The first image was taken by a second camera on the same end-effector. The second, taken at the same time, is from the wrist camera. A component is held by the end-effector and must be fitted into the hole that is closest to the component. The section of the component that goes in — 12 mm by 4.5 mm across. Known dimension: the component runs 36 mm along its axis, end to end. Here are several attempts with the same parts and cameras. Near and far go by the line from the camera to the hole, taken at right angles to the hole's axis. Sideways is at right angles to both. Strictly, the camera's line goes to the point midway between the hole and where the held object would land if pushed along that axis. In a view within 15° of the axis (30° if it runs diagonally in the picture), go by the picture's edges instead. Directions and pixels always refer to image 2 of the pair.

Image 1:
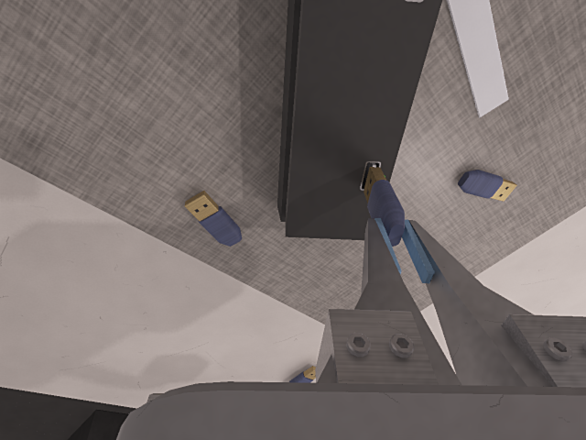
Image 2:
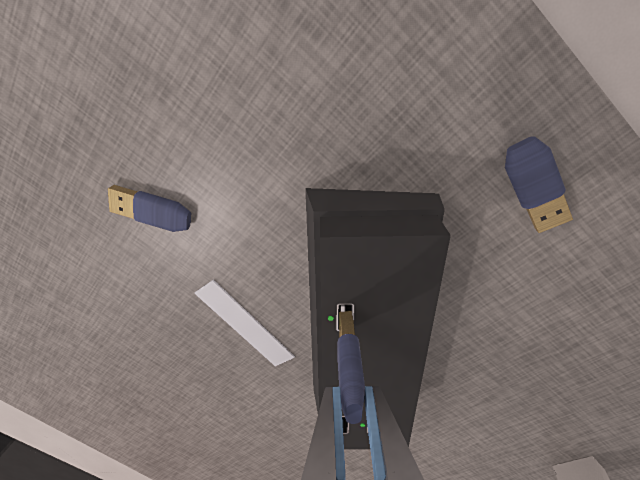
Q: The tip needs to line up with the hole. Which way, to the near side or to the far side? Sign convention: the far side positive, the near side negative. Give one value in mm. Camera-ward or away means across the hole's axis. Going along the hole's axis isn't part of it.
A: 0.0
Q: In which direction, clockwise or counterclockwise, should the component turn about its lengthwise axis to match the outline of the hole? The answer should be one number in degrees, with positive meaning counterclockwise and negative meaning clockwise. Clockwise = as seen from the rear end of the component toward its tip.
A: 0
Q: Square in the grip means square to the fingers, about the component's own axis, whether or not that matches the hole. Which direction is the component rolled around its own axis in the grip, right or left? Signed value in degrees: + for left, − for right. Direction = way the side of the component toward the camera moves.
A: 0
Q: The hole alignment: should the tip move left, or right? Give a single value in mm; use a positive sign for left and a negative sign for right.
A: 0.0
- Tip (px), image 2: [345, 323]
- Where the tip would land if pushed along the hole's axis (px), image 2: [345, 317]
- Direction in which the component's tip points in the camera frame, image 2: [0.00, -0.51, 0.86]
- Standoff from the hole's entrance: 2.9 mm

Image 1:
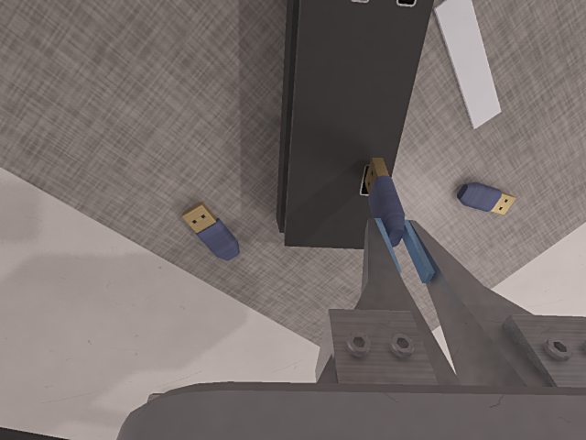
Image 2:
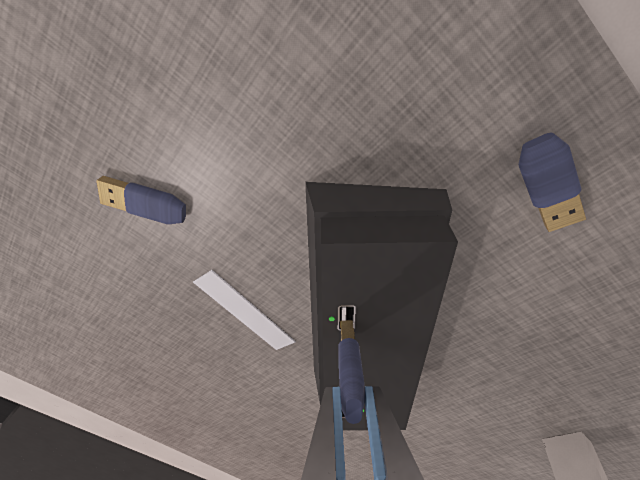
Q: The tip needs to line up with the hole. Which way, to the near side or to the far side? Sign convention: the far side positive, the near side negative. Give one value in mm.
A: -5.8
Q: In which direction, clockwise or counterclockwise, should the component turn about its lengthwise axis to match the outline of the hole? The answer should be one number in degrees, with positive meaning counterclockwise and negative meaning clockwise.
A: -1
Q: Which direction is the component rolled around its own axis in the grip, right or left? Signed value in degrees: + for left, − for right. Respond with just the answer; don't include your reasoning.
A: 1
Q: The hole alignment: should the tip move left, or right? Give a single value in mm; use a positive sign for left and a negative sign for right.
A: -0.3
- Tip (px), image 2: [346, 334]
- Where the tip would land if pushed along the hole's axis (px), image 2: [346, 328]
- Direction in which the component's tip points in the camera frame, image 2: [0.02, -0.35, 0.94]
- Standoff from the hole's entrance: 2.6 mm

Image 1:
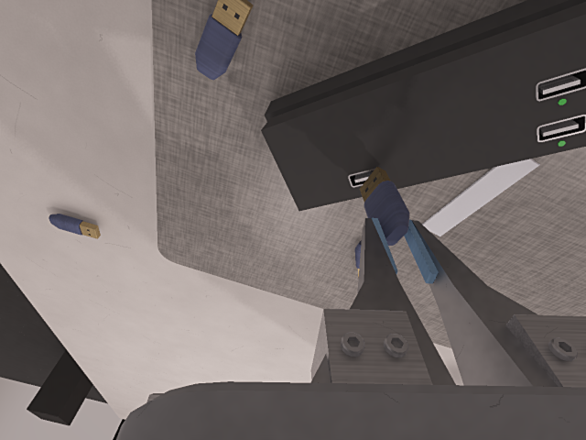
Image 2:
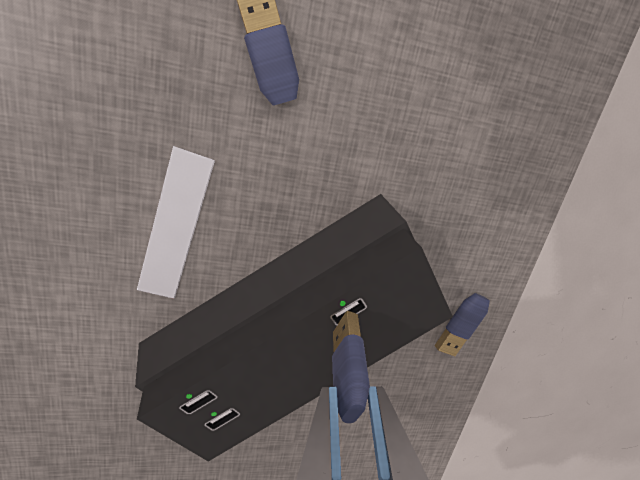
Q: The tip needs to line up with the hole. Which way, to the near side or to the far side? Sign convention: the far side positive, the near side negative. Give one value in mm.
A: -0.6
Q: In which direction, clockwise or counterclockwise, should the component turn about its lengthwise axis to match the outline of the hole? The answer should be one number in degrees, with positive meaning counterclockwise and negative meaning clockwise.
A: -37
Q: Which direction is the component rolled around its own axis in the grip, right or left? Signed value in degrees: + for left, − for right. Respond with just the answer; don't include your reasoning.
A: -25
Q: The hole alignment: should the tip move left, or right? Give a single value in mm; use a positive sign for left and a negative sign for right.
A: -3.0
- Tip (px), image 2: [345, 323]
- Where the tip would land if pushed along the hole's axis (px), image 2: [341, 316]
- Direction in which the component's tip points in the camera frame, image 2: [0.00, -0.51, 0.86]
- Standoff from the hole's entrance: 3.7 mm

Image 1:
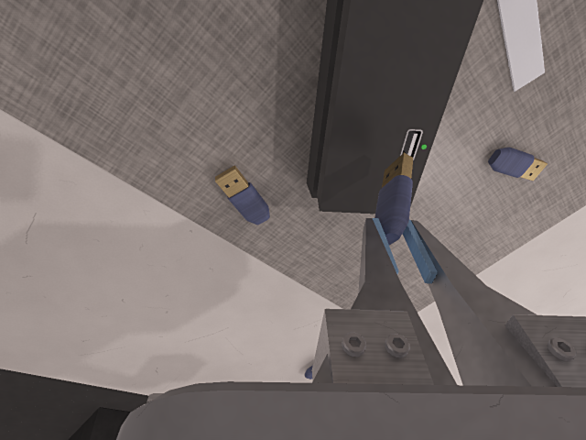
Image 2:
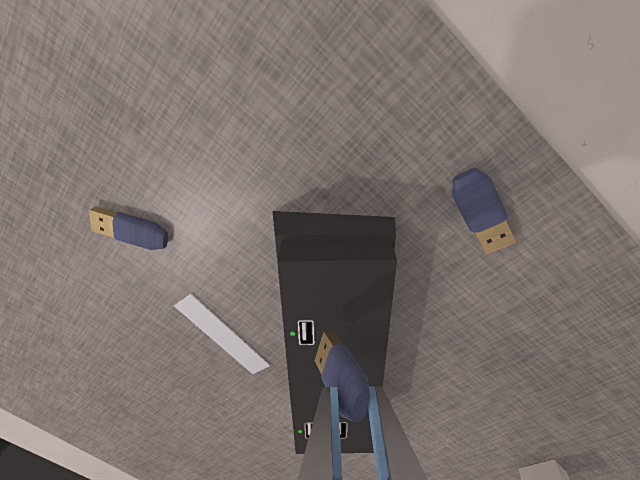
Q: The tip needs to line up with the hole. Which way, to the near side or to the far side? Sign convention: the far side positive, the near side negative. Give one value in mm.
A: 3.6
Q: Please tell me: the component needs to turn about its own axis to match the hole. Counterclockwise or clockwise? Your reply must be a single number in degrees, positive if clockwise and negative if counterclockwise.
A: -21
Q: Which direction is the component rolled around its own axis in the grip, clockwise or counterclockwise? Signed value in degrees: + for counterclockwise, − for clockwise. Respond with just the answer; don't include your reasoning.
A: -18
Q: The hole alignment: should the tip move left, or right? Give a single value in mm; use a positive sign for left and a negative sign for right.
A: 7.1
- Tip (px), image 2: [324, 346]
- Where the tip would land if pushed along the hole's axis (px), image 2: [324, 326]
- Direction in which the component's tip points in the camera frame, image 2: [-0.27, -0.18, 0.95]
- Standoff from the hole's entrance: 10.5 mm

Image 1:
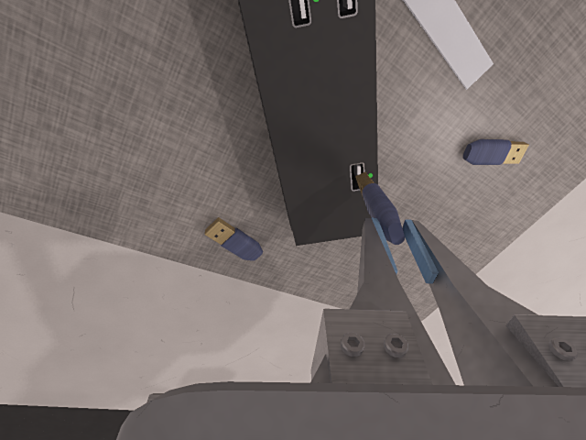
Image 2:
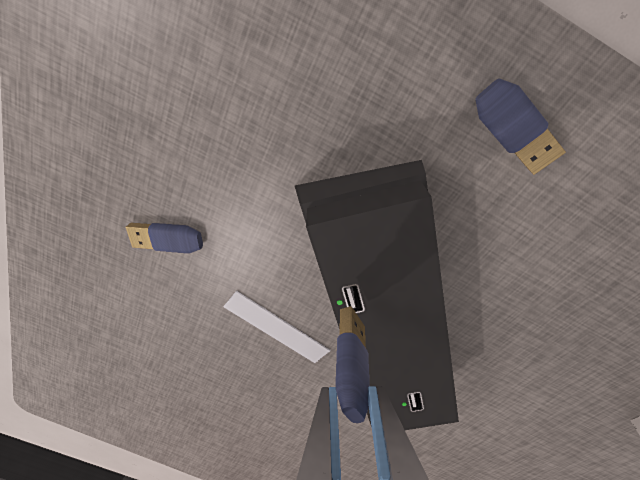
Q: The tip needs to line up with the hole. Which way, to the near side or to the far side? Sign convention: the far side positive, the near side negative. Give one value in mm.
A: -1.1
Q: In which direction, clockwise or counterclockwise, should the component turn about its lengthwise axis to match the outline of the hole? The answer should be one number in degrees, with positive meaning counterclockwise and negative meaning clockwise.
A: -13
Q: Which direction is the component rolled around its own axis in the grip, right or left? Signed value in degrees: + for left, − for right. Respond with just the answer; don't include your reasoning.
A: 27
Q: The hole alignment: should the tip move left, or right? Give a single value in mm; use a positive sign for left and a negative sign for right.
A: -1.1
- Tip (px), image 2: [352, 317]
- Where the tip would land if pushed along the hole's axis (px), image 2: [350, 301]
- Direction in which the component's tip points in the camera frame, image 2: [0.07, -0.59, 0.80]
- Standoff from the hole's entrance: 8.9 mm
